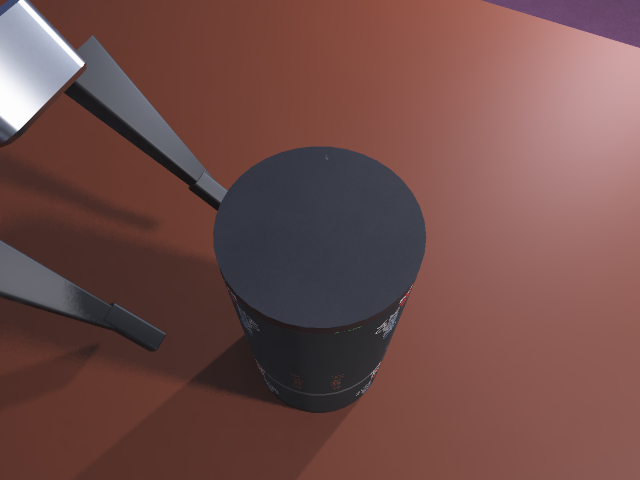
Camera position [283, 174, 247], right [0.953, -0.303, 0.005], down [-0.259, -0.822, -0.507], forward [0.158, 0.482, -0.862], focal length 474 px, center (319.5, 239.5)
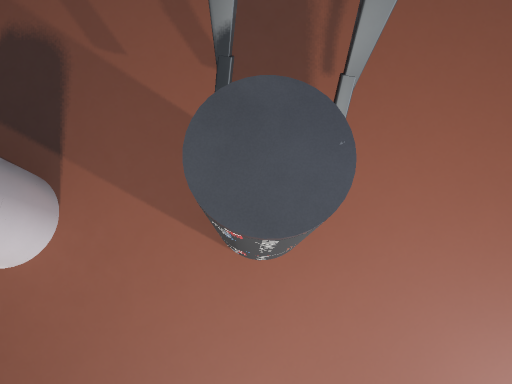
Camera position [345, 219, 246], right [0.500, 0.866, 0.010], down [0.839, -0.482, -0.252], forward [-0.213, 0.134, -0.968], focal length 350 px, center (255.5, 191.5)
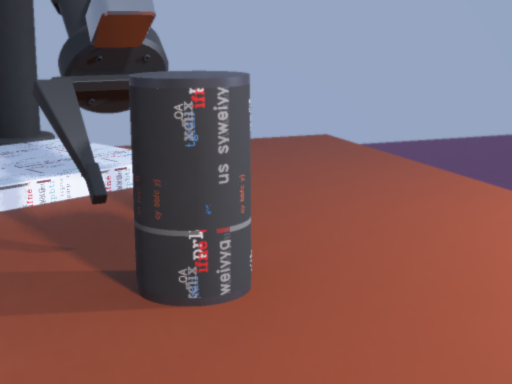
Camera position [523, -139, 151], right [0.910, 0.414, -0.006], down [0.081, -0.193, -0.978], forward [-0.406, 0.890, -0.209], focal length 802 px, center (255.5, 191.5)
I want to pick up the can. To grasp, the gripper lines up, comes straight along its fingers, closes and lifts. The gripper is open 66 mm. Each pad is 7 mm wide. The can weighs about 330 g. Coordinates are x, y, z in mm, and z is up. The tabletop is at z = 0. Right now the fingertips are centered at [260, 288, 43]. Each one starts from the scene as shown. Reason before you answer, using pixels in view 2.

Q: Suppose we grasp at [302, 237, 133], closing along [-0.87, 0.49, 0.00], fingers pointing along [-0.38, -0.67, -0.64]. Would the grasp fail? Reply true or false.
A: Open fingertips: [236, 62] and [234, 241]
Their height above the table: 133 mm
Way in: clear.
Between the pads: nothing. They close 11 mm to the side of it.
Answer: true

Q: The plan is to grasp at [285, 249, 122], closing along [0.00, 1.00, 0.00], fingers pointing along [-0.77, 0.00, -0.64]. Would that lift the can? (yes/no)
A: Open fingertips: [165, 145] and [311, 69]
Their height above the table: 122 mm
Way in: clear.
The fingers overlap it by 4 mm from their tips.
They meet a corner or a slope.
That's too steep for friction to hold.
Answer: no
